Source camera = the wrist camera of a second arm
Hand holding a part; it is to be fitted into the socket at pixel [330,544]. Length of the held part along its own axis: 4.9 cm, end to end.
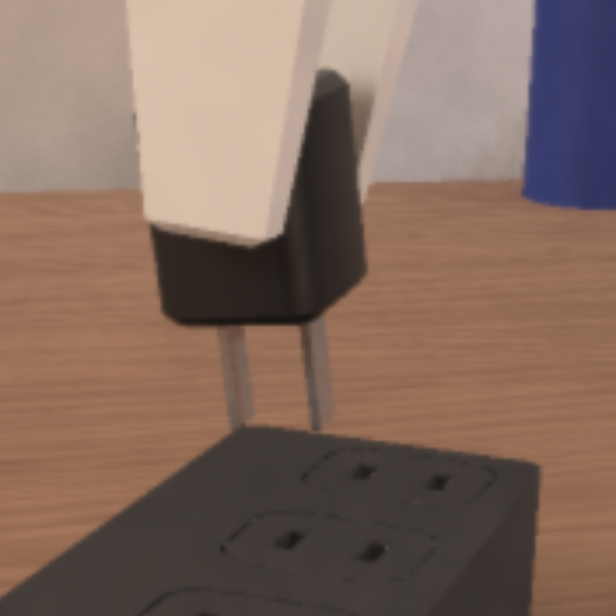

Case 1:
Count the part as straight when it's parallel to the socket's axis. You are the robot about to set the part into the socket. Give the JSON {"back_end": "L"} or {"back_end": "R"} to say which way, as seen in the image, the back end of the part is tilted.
{"back_end": "L"}
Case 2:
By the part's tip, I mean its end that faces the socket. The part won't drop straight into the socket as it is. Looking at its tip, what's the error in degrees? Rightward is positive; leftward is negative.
+8°
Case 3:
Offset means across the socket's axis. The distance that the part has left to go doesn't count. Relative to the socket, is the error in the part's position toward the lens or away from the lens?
Away from the lens
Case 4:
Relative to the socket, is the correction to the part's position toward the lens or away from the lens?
Toward the lens
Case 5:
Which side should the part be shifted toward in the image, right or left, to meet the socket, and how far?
Right, 7.4 mm
